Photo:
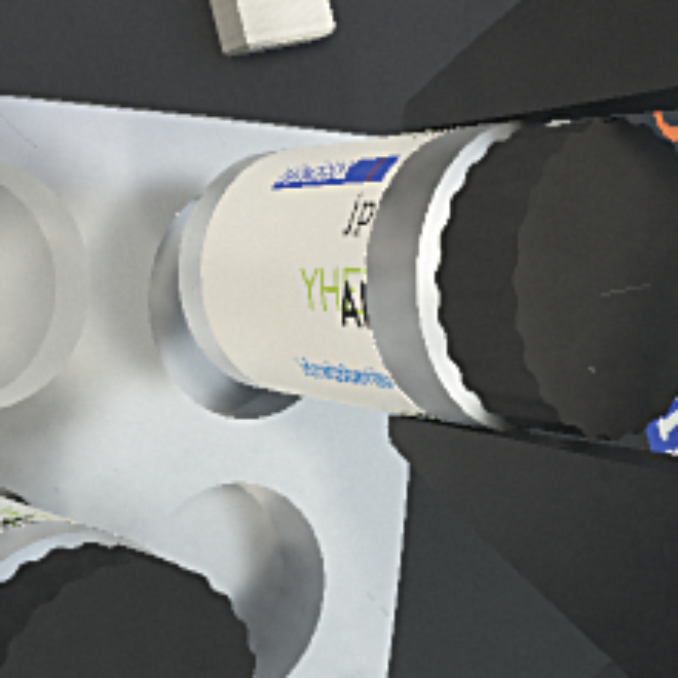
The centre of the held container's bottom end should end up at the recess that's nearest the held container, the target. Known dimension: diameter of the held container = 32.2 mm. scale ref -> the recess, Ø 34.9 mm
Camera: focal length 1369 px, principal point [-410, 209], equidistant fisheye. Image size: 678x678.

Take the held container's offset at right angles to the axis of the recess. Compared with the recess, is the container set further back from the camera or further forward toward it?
Further forward

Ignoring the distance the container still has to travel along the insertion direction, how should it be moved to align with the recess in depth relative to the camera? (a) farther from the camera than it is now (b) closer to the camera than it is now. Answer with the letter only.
a

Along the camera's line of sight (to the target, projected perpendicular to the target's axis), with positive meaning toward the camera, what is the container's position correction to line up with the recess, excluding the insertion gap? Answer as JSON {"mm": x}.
{"mm": -3.8}

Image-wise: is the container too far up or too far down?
Too far up

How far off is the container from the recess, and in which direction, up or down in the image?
4.1 mm up

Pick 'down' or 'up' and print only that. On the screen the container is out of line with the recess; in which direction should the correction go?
down

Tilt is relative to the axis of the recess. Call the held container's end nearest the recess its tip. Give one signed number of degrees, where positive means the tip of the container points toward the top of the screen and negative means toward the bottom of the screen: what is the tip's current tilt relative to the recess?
3.3
